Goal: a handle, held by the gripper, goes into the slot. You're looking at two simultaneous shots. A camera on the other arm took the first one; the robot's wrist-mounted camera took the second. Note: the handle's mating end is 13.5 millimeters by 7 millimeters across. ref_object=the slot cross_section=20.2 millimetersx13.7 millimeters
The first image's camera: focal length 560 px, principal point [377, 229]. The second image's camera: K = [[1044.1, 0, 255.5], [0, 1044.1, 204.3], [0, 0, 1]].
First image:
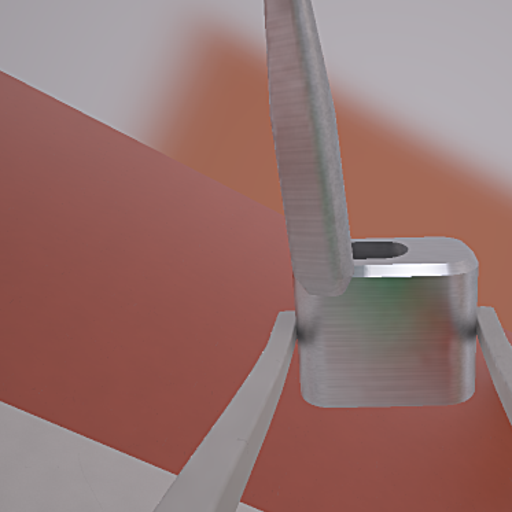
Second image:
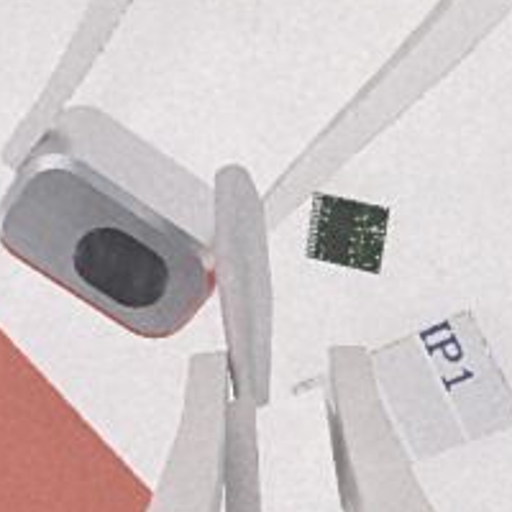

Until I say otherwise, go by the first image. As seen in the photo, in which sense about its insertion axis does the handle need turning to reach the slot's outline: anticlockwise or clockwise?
anticlockwise

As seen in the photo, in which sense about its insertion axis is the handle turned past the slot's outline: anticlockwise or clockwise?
clockwise

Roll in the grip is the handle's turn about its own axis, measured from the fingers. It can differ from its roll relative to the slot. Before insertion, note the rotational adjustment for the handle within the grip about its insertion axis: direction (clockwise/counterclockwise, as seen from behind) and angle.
Clockwise, 19°

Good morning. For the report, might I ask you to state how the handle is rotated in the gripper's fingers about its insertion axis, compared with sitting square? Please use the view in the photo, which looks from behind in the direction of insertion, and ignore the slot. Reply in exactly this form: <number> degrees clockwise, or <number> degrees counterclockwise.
19 degrees counterclockwise

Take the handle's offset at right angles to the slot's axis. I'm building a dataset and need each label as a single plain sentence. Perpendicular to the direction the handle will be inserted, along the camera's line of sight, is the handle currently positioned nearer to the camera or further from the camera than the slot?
It is positioned nearer to the camera.

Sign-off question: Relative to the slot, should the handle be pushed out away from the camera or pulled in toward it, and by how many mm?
Out away from the camera, 27 mm

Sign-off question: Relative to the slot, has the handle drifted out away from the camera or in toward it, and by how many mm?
In toward the camera, 27 mm

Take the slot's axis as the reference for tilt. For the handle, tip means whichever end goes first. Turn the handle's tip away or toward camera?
away

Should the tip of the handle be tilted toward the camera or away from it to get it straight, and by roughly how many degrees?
Away from the camera, 4°

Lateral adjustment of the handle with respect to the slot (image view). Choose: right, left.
Right

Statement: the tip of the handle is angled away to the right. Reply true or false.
true
